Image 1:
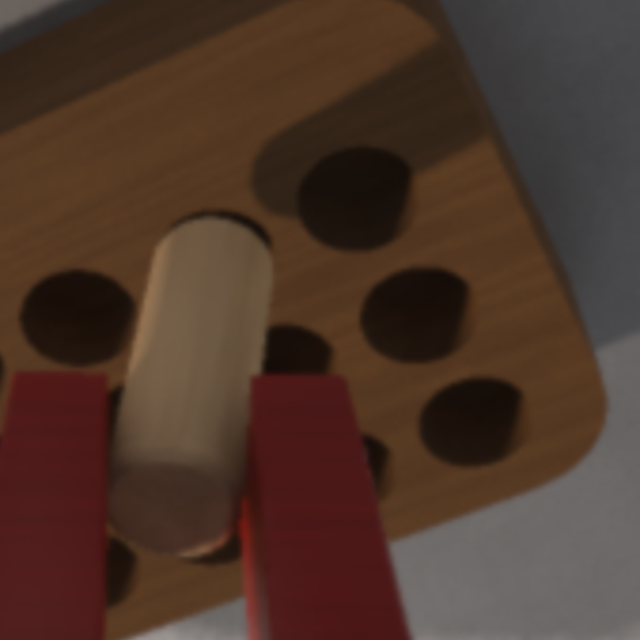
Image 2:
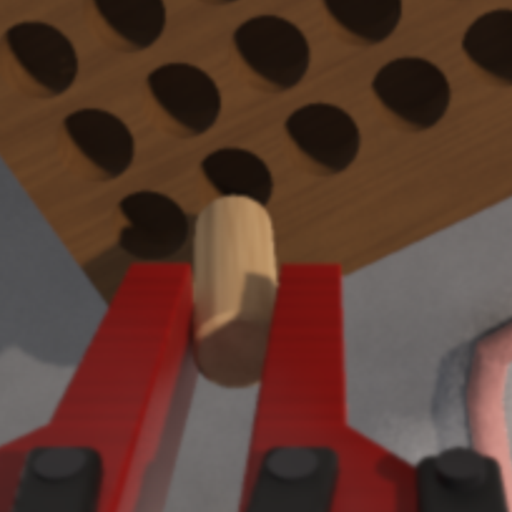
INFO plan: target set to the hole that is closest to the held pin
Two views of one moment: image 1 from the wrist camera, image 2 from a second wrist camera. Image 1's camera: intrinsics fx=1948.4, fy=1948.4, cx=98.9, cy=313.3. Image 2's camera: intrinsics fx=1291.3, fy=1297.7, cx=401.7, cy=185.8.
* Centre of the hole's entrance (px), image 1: [215, 261]
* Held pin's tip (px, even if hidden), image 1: [214, 264]
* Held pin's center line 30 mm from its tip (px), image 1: [175, 477]
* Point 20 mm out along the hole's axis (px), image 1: [224, 389]
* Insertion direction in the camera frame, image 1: [0.01, -0.57, 0.82]
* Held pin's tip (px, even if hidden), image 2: [233, 228]
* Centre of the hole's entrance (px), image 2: [233, 183]
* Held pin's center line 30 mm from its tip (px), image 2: [237, 336]
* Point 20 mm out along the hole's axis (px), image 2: [215, 246]
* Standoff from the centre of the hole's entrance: 6.6 mm
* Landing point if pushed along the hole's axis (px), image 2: [238, 208]
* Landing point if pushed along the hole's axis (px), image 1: [211, 225]
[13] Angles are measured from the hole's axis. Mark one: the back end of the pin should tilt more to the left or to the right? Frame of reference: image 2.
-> left
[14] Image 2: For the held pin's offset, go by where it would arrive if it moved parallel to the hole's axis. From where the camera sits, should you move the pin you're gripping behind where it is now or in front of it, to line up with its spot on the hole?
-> In front
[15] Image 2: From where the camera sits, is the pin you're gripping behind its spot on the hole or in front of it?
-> Behind
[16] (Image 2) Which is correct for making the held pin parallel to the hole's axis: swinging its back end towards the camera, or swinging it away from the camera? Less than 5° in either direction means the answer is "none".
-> none
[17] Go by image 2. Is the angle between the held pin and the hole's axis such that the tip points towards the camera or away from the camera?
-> Away
